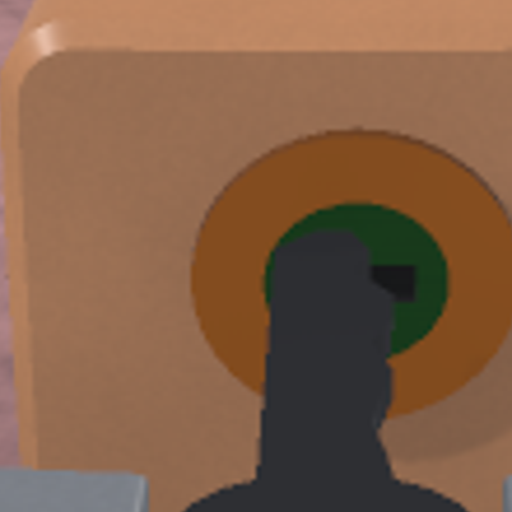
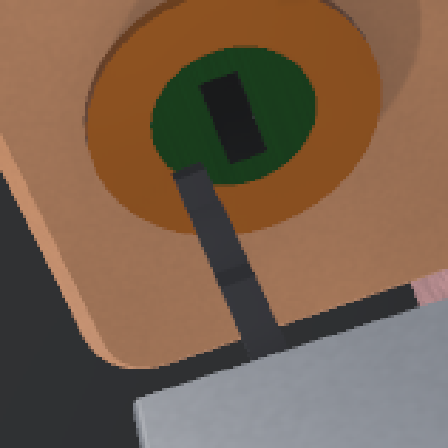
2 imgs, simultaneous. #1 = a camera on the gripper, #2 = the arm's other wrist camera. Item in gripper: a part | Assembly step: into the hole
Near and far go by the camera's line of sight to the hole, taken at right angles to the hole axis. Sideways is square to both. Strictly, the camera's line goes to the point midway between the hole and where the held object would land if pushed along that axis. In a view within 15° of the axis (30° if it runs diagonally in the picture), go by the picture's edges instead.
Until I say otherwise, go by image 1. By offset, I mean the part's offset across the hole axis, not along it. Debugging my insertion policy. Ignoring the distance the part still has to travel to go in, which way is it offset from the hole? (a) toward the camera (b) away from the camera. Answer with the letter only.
a

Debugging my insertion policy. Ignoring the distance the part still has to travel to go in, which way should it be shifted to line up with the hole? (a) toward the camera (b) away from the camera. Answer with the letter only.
b

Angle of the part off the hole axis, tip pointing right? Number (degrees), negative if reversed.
1

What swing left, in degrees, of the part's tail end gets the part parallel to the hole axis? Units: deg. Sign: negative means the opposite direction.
-1

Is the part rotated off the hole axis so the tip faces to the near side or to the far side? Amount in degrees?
3° to the near side

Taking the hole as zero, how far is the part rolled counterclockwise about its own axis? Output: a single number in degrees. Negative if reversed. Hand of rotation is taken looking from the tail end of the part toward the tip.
0

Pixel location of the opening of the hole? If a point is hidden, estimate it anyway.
(356, 284)

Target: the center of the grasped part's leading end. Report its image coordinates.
(333, 246)

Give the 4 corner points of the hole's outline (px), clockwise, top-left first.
(297, 265), (416, 264), (415, 303), (297, 303)

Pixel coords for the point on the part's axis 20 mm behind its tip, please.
(330, 388)

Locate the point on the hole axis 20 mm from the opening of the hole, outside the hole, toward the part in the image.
(361, 411)

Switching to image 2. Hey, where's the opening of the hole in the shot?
(233, 118)

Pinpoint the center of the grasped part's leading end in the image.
(190, 178)

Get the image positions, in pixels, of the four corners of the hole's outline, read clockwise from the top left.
(198, 84), (237, 70), (267, 151), (229, 164)

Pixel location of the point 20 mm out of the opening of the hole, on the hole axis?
(286, 255)

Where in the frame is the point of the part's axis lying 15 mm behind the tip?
(237, 282)

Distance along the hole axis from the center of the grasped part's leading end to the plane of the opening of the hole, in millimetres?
3.7 mm

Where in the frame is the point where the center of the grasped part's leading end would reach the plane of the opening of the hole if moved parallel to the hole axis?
(182, 155)

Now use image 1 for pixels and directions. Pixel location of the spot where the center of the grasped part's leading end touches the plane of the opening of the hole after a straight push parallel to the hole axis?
(333, 225)
